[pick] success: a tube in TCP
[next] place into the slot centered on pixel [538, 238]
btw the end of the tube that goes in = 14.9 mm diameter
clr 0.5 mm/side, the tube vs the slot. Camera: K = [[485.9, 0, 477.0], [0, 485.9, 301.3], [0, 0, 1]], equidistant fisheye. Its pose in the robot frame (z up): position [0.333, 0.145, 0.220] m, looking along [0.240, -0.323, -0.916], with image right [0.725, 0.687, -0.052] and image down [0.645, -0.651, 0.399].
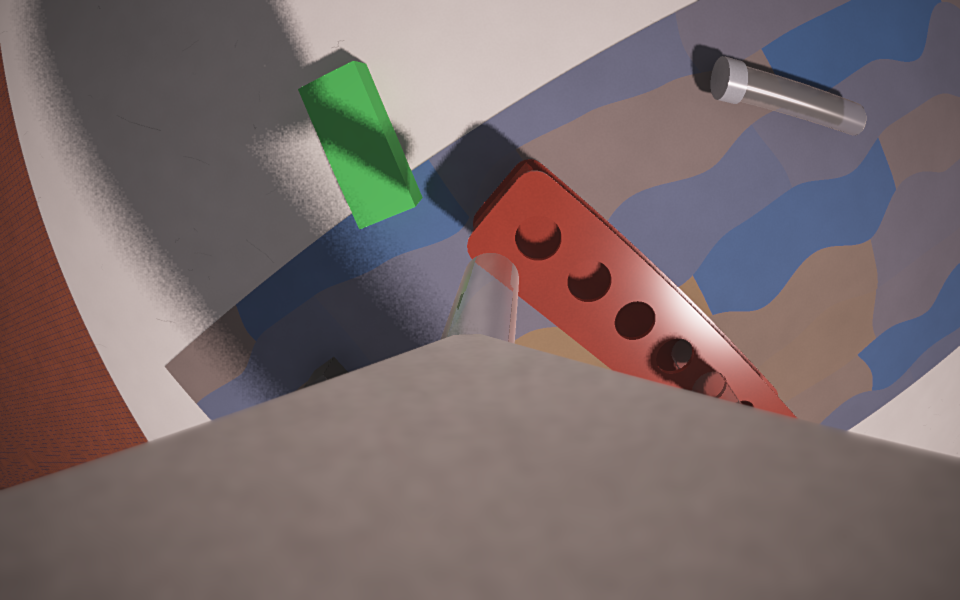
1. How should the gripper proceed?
Swing the tube's back end 3.1 degrees to the right, pivoting on its leading end. Move the tube 15 mm to the right. Then guide it straight in.

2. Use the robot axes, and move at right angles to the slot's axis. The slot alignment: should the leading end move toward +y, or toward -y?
+y

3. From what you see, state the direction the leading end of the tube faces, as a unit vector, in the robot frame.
[0.02, 0.05, -1.00]

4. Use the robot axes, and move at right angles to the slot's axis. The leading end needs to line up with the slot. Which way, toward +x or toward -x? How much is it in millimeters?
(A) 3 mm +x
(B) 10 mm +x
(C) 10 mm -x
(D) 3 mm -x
B

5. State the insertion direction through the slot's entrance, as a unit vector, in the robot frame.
[0.00, 0.00, -1.00]

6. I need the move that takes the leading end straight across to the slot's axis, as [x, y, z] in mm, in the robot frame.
[10.0, 11.2, 0.0]

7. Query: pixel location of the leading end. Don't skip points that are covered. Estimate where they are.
(491, 277)

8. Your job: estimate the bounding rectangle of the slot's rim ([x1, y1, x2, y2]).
[515, 215, 561, 260]

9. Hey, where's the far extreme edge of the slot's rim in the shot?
(539, 260)

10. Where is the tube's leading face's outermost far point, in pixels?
(493, 300)

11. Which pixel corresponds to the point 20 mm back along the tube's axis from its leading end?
(484, 309)

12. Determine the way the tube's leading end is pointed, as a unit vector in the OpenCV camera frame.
[0.10, -0.42, 0.90]

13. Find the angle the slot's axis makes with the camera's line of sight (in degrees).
16.5

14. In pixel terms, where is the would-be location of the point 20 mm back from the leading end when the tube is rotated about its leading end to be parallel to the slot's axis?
(489, 308)

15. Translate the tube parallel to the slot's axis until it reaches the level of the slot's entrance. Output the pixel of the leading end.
(494, 241)
